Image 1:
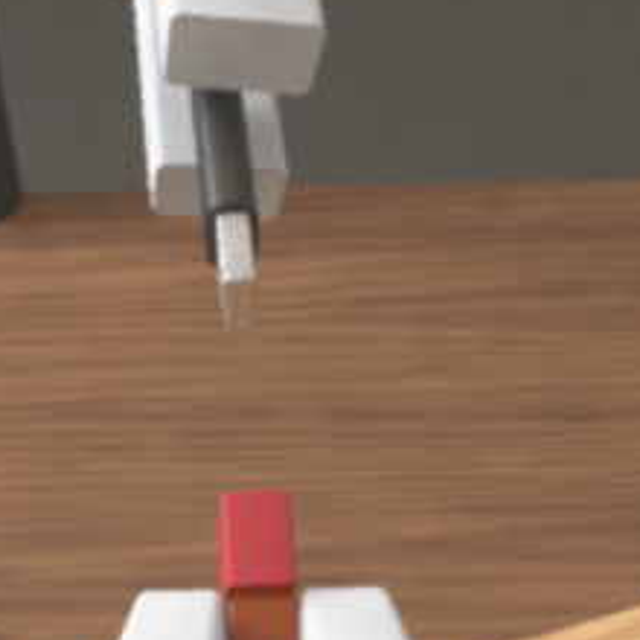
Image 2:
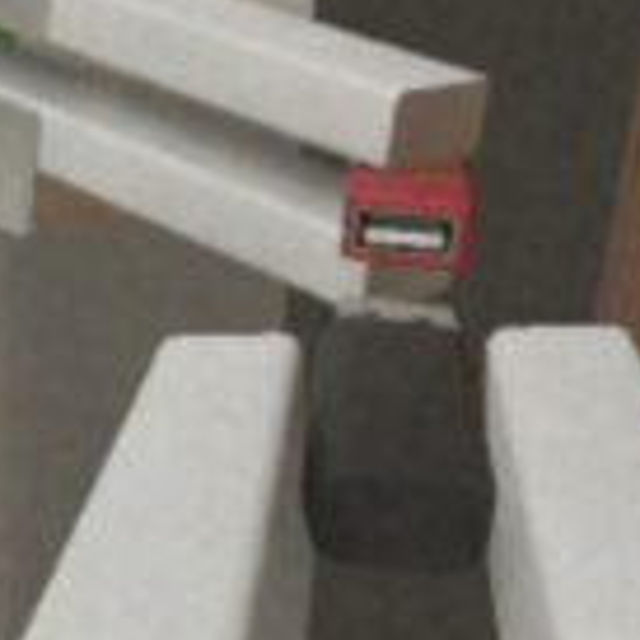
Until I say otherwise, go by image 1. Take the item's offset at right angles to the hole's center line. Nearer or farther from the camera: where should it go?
farther
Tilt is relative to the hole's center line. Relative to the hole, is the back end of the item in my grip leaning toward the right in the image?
No
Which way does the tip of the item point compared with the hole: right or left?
Right
